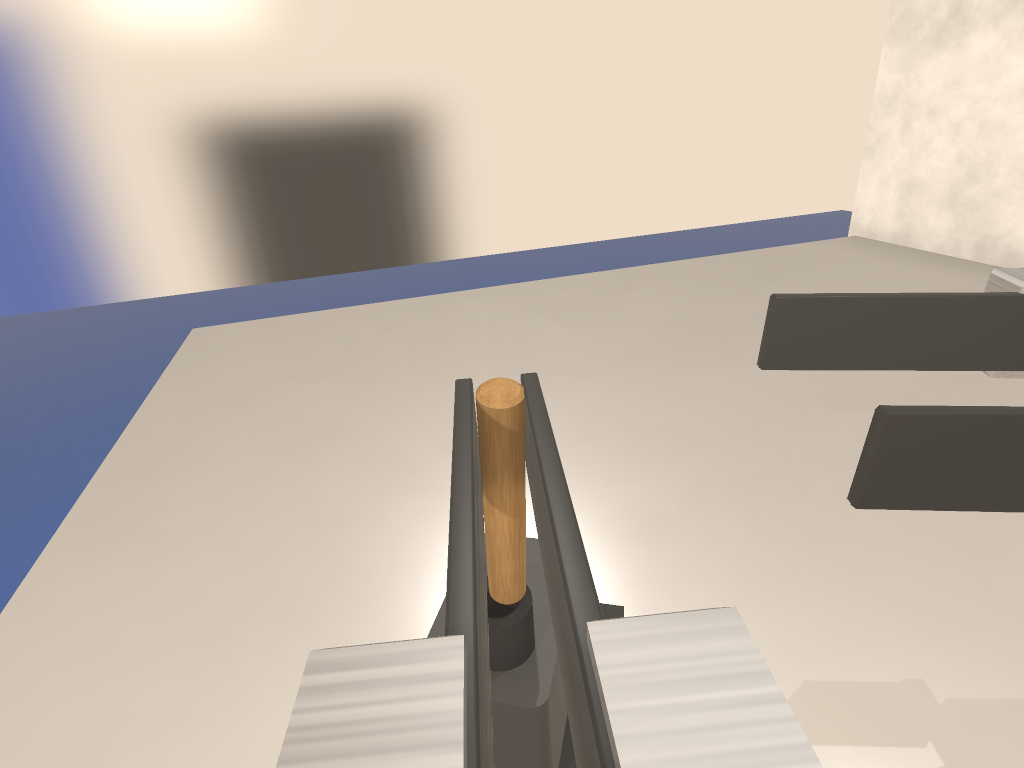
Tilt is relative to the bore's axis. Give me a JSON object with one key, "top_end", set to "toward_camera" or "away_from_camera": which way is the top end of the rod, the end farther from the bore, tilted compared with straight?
{"top_end": "toward_camera"}

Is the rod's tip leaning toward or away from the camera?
It's leaning away from the camera.

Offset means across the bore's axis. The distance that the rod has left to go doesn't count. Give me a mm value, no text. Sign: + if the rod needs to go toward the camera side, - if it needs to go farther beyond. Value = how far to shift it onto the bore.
1.0

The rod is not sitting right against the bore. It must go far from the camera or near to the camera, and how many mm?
Near to the camera, by 1.0 mm.

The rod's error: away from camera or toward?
Away from the camera.

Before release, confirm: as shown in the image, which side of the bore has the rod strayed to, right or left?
Right

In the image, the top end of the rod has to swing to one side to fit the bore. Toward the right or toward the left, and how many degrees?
Toward the left, 2°

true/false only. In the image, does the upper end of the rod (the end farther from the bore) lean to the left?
false
